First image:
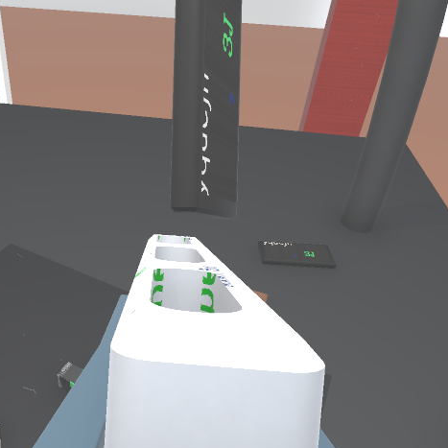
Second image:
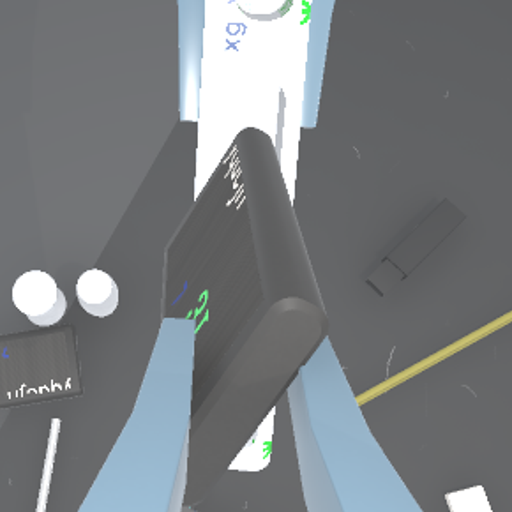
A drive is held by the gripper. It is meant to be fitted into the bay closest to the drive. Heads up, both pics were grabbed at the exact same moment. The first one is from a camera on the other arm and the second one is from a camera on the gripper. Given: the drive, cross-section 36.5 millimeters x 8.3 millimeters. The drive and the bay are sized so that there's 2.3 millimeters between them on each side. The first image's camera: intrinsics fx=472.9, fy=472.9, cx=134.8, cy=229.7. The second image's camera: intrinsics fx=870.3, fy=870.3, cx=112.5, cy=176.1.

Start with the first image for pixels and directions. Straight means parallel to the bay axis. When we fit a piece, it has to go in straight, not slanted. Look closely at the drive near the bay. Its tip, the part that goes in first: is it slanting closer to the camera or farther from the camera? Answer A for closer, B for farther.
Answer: A
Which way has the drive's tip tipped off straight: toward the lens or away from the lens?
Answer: Toward the lens, by 4°.
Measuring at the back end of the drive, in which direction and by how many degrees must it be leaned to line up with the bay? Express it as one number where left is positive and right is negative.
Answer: -3°
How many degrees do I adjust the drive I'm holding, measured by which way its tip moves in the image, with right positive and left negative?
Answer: -3°
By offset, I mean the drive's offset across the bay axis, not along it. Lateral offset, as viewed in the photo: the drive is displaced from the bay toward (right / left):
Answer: Right
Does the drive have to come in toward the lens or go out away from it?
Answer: in
